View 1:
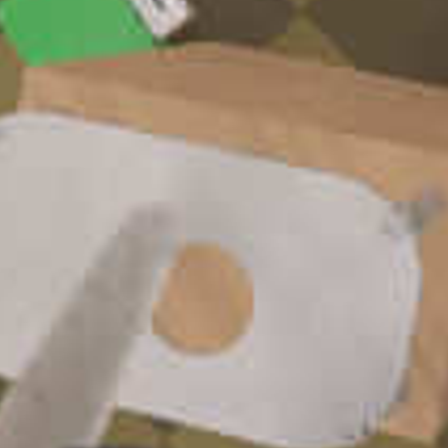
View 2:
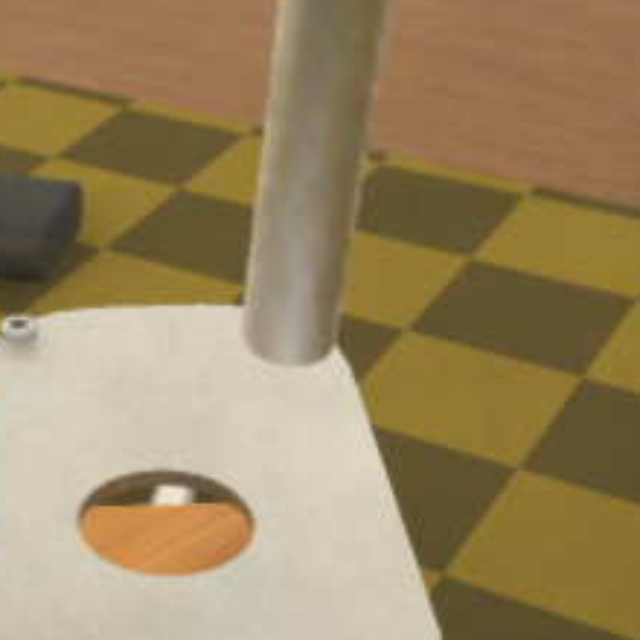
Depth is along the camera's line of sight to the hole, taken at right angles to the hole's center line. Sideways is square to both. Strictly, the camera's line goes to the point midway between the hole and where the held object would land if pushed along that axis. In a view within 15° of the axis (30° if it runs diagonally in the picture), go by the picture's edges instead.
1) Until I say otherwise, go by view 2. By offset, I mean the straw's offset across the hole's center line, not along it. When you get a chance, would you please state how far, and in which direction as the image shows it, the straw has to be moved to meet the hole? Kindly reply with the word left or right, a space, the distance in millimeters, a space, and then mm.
left 11.2 mm
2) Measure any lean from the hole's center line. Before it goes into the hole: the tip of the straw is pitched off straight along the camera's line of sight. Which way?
Away from the lens
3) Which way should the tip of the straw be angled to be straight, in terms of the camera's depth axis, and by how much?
Toward the camera, 14°
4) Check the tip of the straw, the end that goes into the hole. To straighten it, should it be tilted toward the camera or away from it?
Toward the camera
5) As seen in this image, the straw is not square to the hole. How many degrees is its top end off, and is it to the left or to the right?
4 degrees, to the right
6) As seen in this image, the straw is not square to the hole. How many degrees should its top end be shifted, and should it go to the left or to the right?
4 degrees, to the left
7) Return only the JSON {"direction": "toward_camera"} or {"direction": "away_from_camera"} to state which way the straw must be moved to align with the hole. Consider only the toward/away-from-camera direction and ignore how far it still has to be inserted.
{"direction": "toward_camera"}
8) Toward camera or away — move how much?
5.0 mm toward the camera.
